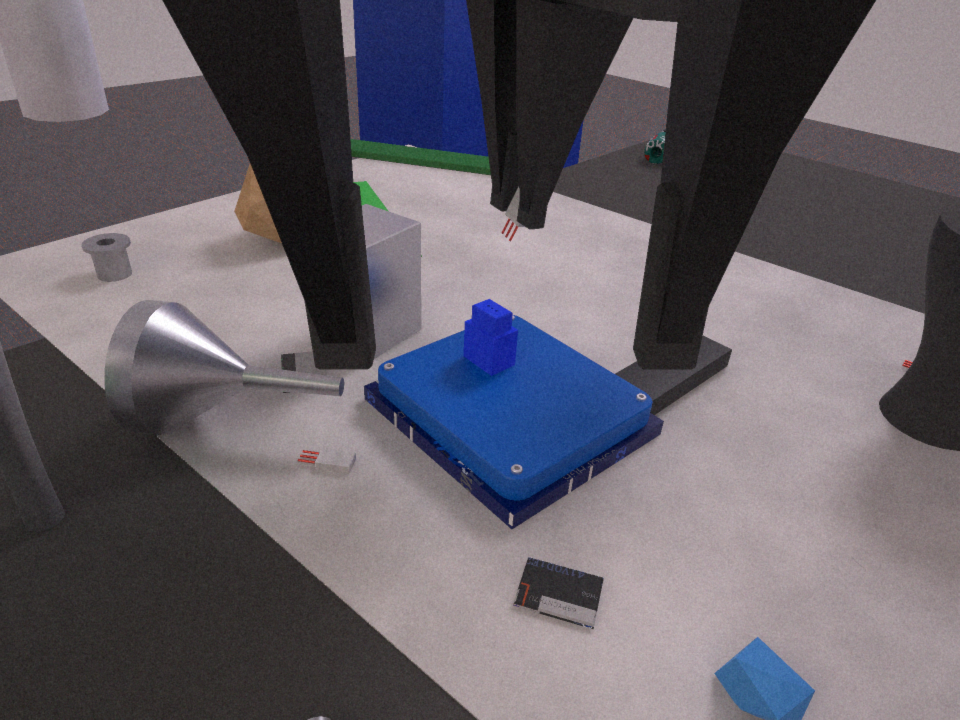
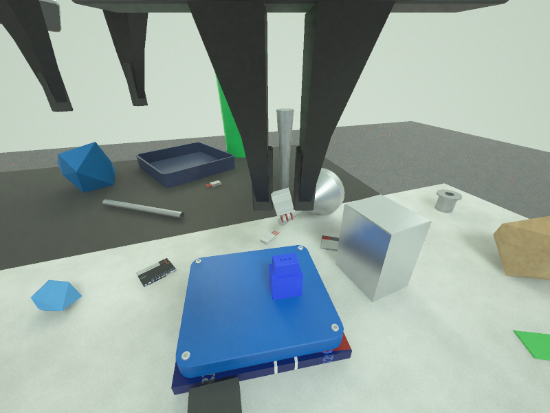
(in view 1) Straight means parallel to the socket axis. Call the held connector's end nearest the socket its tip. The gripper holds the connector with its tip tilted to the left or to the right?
The tip is tilted to the left.

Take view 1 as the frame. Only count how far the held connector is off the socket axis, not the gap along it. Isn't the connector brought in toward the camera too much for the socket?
No

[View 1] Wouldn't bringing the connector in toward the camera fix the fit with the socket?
Yes

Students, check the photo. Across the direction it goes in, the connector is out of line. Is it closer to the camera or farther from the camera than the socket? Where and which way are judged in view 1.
Farther

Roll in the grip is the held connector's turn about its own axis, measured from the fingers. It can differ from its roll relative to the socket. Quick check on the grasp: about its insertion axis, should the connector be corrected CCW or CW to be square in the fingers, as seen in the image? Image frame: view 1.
CW

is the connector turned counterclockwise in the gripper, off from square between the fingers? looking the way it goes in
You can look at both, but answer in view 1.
yes

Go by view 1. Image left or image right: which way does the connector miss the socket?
Image right

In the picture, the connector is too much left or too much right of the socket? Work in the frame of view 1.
Too much right

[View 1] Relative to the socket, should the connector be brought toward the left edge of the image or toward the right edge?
It should be brought toward the left edge.
